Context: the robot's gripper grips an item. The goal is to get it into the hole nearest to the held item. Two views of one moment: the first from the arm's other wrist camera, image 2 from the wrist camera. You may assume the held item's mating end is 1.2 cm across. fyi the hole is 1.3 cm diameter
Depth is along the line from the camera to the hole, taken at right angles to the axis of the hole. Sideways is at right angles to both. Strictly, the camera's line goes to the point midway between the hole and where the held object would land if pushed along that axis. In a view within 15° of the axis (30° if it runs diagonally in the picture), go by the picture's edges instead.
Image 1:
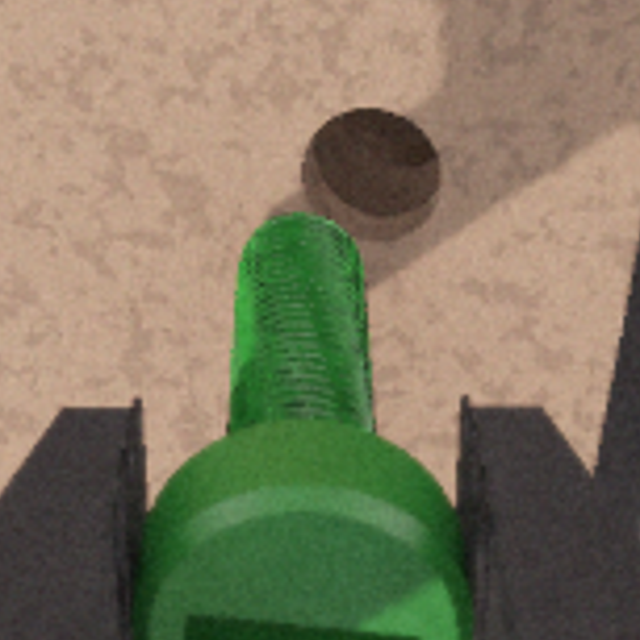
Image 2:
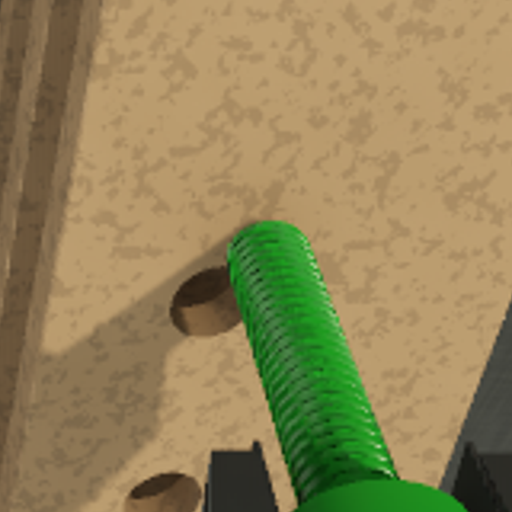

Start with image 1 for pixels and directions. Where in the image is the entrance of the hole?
(371, 176)
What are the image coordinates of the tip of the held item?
(300, 269)
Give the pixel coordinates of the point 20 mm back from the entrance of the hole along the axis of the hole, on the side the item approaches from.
(334, 262)
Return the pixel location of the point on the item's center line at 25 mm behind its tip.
(301, 388)
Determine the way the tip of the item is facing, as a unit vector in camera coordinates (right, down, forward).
[0.00, -0.53, 0.85]
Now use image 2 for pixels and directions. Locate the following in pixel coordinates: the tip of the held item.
(267, 252)
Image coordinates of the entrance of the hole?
(213, 302)
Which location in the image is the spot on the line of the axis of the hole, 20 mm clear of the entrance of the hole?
(267, 400)
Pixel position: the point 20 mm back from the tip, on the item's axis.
(300, 349)
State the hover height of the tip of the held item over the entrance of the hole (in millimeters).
1.2
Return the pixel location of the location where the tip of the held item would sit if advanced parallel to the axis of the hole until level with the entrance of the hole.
(263, 247)
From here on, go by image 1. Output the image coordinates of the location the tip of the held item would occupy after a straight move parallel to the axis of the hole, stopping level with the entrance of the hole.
(302, 264)
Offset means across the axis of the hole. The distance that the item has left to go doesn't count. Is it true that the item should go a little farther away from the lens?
No
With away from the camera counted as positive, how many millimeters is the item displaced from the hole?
10.8 mm
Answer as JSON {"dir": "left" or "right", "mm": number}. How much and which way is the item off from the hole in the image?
{"dir": "left", "mm": 2.5}
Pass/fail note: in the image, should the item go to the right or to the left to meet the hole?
To the right
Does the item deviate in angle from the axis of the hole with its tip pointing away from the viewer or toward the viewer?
Away
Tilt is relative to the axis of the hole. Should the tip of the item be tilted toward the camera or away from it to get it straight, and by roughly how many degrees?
Toward the camera, 4.2°
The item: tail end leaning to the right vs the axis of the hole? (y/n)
Yes
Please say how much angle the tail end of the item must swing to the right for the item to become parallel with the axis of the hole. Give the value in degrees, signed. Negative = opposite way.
-9.7
